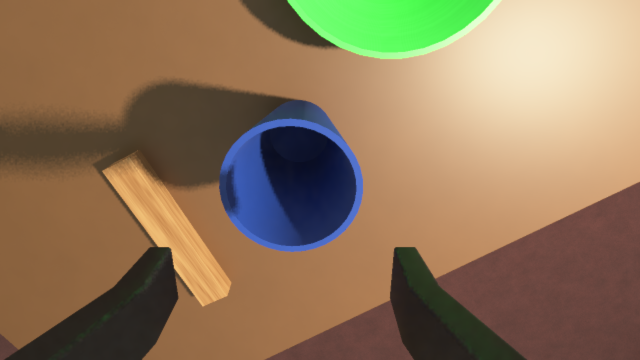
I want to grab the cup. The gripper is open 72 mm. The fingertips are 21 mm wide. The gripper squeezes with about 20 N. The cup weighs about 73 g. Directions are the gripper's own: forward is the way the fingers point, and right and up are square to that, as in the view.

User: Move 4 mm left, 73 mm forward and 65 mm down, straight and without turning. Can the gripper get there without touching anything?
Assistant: Yes
